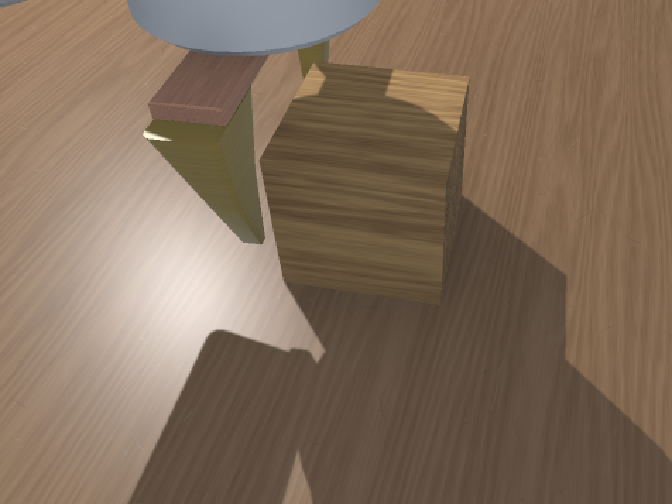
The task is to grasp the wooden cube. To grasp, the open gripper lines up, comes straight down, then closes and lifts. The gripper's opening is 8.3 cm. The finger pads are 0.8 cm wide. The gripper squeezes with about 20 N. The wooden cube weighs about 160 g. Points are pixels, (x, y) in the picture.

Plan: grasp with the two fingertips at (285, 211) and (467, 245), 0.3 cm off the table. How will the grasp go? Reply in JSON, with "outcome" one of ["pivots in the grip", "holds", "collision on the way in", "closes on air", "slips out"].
{"outcome": "holds"}
